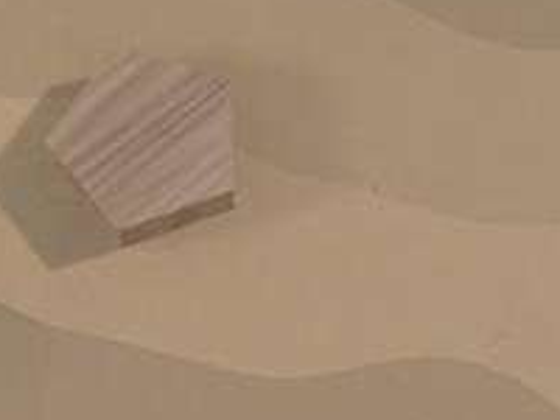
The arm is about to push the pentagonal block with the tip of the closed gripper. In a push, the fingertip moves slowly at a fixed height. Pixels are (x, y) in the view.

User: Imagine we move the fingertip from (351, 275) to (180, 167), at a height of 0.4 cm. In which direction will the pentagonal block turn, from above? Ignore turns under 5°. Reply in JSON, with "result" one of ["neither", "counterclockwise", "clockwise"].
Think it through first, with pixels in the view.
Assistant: In the view, it goes mostly left.
The center of mass is at (149, 146). Projected to the push's height, it's at (150, 151).
The push's line passes through the center of mass.
Pushing left, through the center of mass, slides it with almost no turn.
Answer: {"result": "neither"}
